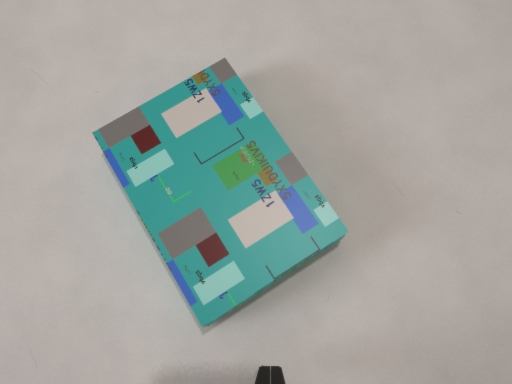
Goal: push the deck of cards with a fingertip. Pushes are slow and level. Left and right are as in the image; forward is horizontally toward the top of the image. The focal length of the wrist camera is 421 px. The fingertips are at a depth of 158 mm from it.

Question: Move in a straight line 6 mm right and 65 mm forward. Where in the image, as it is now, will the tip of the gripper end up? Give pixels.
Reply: [282, 203]

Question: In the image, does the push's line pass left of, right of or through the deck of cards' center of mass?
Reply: Right of it

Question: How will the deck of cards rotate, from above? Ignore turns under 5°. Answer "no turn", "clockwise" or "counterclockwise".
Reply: counterclockwise

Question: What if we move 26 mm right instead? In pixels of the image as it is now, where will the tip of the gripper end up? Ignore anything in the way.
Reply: [341, 371]
